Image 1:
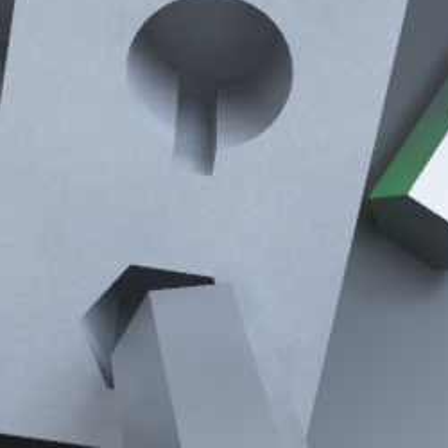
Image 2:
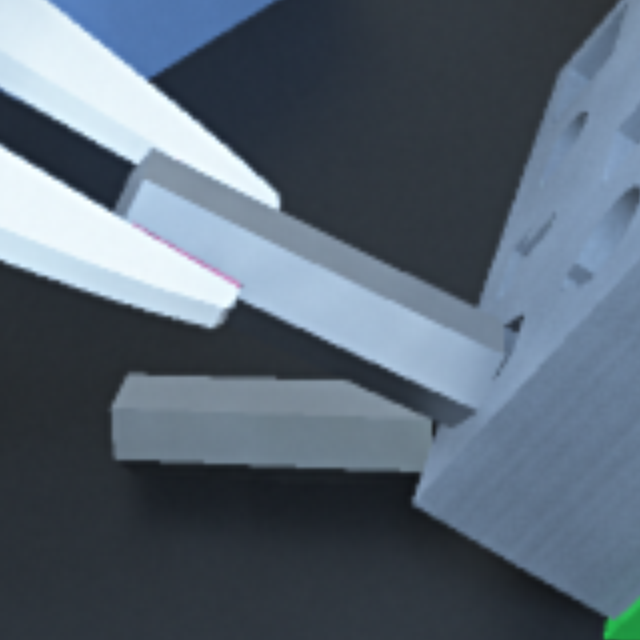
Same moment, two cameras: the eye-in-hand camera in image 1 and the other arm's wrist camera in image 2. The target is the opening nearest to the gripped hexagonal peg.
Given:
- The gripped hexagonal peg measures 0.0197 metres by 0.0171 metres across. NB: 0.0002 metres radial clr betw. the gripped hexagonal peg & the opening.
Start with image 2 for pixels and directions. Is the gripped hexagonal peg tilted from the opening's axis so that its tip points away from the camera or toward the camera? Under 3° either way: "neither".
Away
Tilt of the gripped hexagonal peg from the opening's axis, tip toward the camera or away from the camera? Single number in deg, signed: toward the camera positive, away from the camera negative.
-7
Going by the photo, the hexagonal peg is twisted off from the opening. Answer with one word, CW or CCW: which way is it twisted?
CCW
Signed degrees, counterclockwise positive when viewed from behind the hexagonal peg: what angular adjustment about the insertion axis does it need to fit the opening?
-11
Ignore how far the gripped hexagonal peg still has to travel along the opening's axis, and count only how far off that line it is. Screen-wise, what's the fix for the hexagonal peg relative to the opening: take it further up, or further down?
Take it further up on the screen.
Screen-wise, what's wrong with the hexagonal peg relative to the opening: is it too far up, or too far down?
It's too far down on the screen.
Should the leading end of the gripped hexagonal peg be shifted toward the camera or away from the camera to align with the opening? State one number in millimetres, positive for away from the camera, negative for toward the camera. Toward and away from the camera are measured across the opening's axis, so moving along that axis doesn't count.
+2.8
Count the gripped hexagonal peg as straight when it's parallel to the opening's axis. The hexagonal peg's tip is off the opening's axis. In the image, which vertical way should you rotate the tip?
Down
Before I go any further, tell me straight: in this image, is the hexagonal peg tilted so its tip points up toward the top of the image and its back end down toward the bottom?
Yes
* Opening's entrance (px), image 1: (159, 333)
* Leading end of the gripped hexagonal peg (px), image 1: (191, 348)
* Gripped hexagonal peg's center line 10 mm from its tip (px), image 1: (203, 396)
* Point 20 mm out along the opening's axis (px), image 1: (152, 430)
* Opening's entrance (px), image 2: (491, 363)
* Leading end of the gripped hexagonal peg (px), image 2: (477, 374)
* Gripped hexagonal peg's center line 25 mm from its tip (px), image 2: (344, 311)
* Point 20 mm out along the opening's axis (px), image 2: (391, 300)
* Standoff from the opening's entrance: 1.7 mm
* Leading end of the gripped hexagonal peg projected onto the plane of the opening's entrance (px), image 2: (485, 380)
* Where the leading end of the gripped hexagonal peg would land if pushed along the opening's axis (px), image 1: (191, 340)
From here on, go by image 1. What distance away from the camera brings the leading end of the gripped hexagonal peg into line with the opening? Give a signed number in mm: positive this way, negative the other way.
-0.8
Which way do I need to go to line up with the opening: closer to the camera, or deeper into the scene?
Closer to the camera.
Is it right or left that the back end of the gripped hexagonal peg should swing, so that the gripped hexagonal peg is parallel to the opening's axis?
Left
